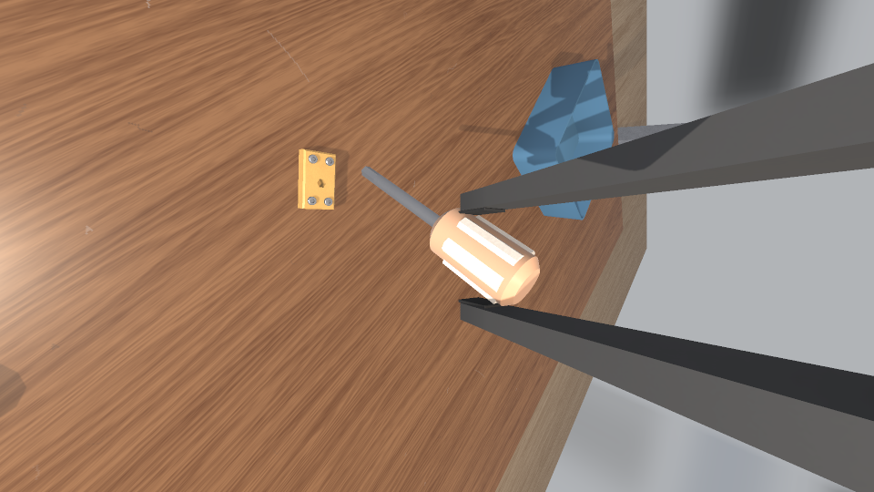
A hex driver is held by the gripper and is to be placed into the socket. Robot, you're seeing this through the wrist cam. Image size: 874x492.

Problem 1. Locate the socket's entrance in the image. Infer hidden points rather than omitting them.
(321, 183)
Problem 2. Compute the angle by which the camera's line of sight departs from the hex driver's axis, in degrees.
43.4°
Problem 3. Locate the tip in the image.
(365, 170)
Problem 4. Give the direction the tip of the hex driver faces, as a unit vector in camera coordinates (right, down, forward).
[-0.70, -0.53, 0.48]
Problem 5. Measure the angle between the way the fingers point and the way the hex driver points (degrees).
38.2°
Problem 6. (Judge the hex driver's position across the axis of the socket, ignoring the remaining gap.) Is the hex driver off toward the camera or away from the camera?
toward the camera
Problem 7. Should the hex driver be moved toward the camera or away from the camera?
away from the camera
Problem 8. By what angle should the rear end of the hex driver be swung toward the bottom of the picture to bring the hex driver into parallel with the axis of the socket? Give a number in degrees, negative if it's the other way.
-23.3
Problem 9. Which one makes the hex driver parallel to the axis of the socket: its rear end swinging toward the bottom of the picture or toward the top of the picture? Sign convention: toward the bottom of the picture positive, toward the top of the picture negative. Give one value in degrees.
-23.3
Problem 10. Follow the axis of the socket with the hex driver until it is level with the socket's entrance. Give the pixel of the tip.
(296, 169)
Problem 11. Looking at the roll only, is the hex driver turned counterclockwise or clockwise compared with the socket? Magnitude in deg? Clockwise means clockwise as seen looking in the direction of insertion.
Unclear from this view: somewhere between 22.0° clockwise and 10.0° counterclockwise. I'd look again from closer, or from another side.
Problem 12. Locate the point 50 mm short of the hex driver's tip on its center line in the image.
(438, 223)
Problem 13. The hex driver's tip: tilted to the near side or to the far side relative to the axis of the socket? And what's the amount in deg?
near side, 4.7°
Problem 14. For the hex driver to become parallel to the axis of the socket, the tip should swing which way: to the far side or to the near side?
far side
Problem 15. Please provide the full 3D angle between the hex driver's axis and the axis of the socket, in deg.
23.7°
